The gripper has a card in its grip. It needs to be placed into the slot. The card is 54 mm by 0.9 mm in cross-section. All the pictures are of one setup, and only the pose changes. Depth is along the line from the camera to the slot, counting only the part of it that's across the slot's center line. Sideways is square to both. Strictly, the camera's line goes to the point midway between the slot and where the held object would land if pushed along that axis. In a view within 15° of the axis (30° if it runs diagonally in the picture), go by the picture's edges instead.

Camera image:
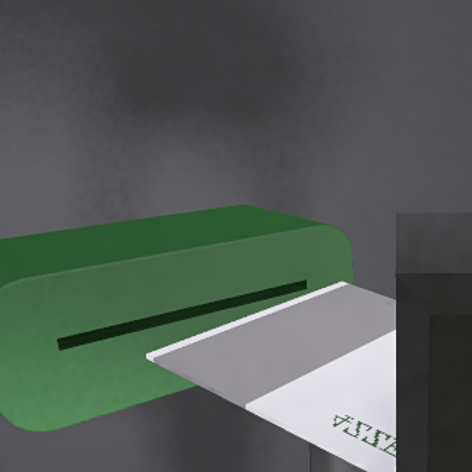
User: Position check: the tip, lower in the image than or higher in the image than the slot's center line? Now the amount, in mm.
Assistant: 4.7 mm higher

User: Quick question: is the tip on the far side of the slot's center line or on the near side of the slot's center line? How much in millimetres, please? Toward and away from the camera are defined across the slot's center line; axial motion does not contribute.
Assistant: 7.2 mm to the far side

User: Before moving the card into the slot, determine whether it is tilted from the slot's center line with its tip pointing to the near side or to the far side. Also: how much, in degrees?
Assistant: 14 degrees to the near side

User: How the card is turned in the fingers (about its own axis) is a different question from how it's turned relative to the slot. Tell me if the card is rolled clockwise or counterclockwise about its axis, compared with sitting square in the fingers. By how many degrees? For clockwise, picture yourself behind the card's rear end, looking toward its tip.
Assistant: 1 degree counterclockwise

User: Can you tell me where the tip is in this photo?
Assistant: (257, 314)

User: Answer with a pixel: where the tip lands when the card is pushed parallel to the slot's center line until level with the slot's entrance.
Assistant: (234, 303)

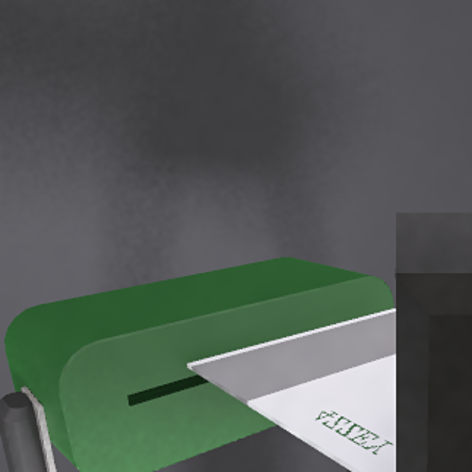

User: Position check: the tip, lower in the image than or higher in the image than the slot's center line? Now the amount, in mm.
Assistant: 9.9 mm higher

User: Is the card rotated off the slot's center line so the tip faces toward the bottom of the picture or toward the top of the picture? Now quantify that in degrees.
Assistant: 2 degrees up

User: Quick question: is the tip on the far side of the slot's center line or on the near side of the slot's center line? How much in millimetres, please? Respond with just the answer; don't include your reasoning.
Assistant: 7.2 mm to the far side

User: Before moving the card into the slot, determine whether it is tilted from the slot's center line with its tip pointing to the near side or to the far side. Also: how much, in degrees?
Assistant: 1 degree to the far side

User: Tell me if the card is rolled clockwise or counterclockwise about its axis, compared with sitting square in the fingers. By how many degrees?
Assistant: 0 degrees

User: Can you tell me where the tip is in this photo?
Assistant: (301, 334)

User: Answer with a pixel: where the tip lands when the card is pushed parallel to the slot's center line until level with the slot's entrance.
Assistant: (295, 332)

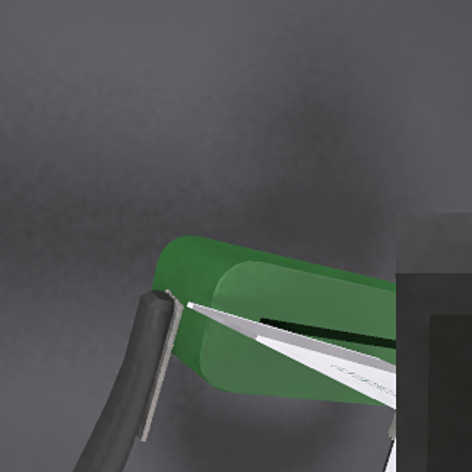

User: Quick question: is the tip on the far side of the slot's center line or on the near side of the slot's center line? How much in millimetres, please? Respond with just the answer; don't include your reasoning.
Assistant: 19.8 mm to the near side

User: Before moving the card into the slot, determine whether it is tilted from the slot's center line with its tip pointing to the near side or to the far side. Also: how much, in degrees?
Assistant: 6 degrees to the near side

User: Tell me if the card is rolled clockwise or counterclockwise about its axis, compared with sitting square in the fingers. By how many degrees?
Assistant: 28 degrees clockwise

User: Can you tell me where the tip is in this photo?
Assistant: (294, 335)

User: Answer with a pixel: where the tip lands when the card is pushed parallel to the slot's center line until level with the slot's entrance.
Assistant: (286, 330)

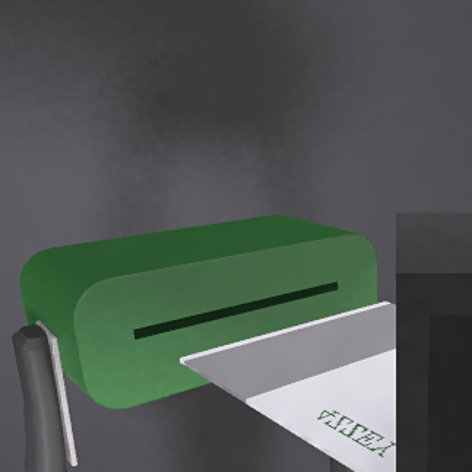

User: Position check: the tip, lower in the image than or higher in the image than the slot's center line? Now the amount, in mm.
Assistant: 0.0 mm

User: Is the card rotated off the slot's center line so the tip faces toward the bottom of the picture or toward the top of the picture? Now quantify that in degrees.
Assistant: 0 degrees

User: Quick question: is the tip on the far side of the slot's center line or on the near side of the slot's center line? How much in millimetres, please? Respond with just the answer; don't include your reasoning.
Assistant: 0.0 mm

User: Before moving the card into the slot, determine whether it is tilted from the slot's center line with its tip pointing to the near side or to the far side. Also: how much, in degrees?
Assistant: 0 degrees

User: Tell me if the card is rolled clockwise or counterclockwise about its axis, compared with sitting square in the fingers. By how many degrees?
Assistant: 0 degrees

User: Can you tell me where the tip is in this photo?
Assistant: (293, 328)

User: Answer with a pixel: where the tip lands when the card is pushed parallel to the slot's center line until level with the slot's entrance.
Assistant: (246, 307)

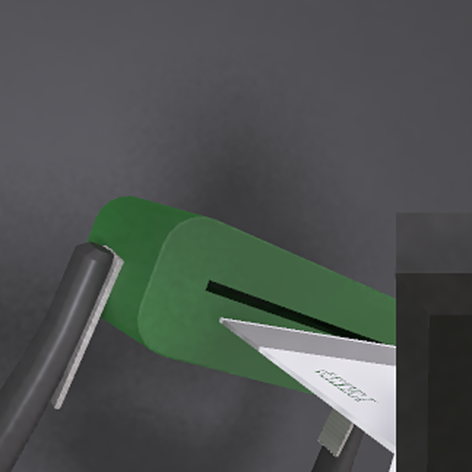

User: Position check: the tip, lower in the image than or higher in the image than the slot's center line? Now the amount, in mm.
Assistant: 1.4 mm lower

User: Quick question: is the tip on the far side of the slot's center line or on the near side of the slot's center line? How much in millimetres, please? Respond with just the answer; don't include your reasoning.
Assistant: 3.8 mm to the far side

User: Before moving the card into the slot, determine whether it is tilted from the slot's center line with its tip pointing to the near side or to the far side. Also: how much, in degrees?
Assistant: 12 degrees to the far side

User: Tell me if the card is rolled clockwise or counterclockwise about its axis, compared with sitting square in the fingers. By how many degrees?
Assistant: 19 degrees clockwise

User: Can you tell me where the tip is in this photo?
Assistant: (332, 337)

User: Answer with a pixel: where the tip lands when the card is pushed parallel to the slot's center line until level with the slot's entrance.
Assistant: (318, 331)

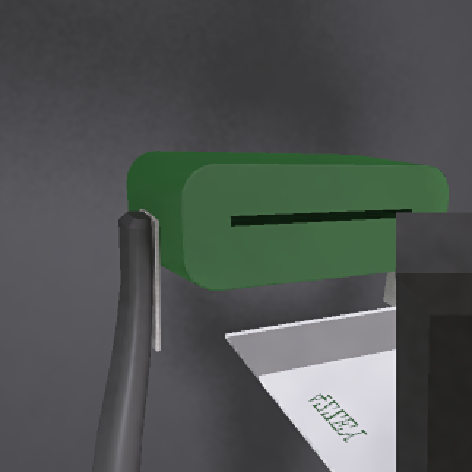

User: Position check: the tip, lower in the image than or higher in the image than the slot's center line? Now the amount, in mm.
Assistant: 22.1 mm lower

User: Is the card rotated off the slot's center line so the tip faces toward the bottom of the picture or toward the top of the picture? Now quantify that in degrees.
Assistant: 5 degrees up

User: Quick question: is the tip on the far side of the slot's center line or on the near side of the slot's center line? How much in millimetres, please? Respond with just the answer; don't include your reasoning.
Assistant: 4.8 mm to the near side

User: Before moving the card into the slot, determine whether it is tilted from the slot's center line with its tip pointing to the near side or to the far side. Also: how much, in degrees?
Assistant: 10 degrees to the far side

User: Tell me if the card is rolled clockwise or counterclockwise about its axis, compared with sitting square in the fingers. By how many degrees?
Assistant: 0 degrees

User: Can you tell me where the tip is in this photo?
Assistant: (340, 316)

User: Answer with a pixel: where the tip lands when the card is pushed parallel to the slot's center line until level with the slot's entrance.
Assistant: (287, 292)

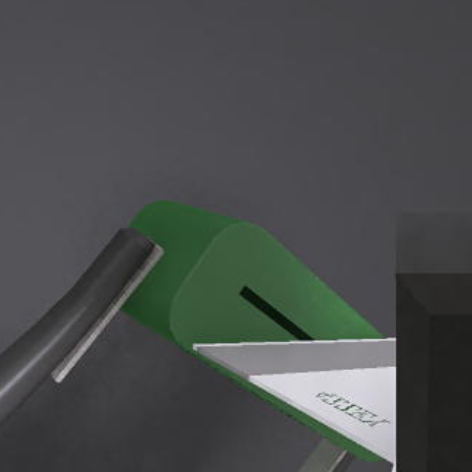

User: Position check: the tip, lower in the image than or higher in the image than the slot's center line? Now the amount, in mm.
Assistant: 0.5 mm higher

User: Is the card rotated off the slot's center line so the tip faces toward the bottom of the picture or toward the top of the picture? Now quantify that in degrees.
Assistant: 1 degree down

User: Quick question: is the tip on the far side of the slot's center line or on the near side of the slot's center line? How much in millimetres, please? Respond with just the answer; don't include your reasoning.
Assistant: 8.3 mm to the near side

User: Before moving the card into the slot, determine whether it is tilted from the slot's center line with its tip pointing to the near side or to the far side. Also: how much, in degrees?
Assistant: 6 degrees to the far side

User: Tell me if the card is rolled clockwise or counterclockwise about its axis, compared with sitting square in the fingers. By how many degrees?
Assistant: 12 degrees clockwise

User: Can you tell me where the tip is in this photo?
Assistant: (307, 342)

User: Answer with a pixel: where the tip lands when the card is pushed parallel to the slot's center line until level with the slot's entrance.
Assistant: (297, 338)

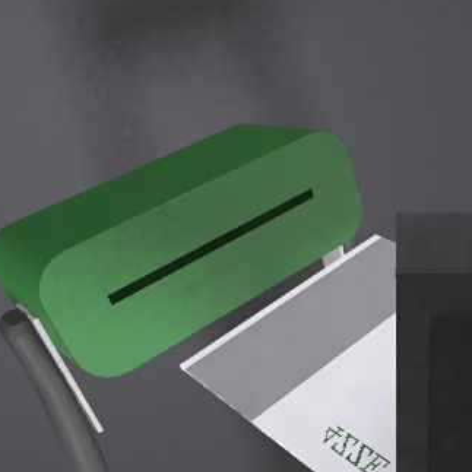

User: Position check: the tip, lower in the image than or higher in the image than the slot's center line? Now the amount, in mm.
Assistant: 6.3 mm lower

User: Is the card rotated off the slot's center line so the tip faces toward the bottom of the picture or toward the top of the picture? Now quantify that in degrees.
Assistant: 5 degrees up

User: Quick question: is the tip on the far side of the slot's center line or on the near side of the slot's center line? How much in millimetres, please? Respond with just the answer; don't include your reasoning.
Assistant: 6.8 mm to the far side

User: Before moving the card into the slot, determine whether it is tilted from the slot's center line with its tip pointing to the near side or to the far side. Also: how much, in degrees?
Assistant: 5 degrees to the near side

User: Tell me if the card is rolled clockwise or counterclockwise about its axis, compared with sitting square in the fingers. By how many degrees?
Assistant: 20 degrees counterclockwise

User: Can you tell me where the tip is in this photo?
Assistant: (285, 295)

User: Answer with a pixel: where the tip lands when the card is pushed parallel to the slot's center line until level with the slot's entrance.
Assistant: (235, 276)
